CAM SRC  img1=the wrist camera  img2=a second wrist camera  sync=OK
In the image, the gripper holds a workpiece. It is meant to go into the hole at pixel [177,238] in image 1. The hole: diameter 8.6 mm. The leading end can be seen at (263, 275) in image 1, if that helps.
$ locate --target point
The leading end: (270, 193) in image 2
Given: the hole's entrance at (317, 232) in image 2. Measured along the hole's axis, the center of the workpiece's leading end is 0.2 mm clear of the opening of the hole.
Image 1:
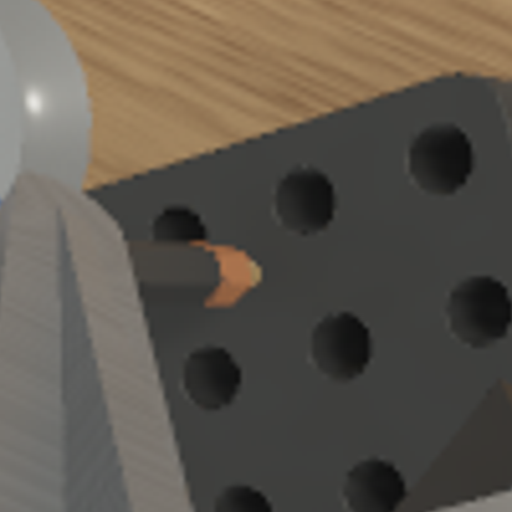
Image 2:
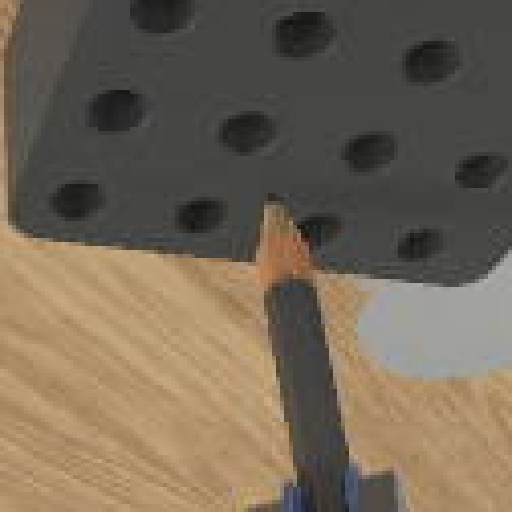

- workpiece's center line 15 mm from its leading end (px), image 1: (203, 274)
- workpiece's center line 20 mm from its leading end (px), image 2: (293, 312)
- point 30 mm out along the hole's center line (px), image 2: (353, 401)
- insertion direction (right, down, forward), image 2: [-0.18, -0.82, 0.54]
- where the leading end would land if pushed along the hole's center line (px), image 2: (270, 192)
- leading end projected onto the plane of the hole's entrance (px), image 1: (264, 274)
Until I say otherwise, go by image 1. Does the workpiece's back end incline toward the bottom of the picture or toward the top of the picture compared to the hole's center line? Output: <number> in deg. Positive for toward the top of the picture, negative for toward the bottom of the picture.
4
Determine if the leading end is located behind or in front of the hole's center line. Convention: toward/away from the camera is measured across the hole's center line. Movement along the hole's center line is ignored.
in front
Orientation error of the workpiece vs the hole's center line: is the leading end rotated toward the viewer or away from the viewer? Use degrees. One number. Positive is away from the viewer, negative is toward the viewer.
-3
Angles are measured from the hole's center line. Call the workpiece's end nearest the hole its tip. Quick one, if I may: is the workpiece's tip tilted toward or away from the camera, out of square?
Toward
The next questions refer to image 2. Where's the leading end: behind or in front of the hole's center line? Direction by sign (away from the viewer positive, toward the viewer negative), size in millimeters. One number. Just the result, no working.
-12.4
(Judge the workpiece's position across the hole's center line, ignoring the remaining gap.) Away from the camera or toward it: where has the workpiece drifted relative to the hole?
Toward it
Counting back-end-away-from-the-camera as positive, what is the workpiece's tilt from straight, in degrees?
5 degrees
